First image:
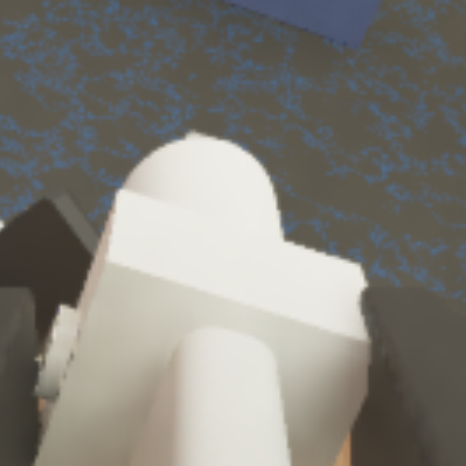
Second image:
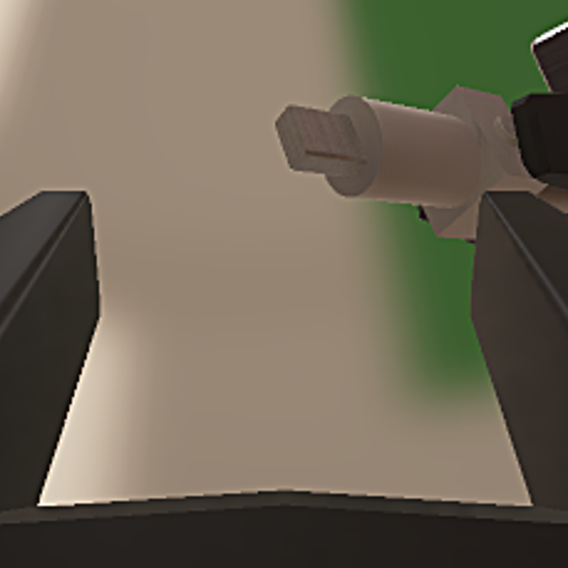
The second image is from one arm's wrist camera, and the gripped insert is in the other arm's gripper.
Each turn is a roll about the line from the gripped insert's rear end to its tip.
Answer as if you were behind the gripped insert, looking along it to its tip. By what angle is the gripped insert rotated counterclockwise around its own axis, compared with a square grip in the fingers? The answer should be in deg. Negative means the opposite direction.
-19.3
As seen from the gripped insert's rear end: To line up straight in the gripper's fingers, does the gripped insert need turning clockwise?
no
